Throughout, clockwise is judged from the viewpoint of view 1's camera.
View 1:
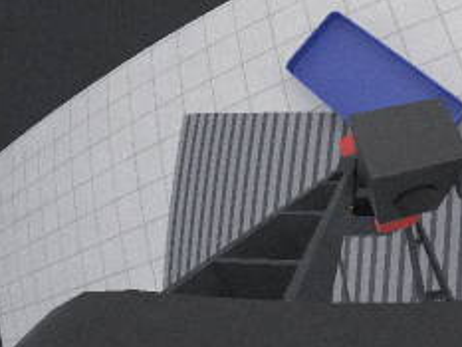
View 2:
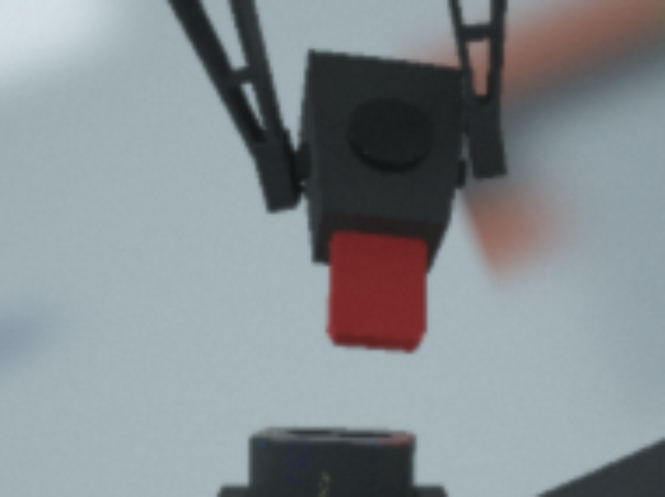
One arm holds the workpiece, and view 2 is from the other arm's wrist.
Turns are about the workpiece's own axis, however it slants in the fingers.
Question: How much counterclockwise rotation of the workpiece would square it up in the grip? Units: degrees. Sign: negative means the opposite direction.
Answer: -19
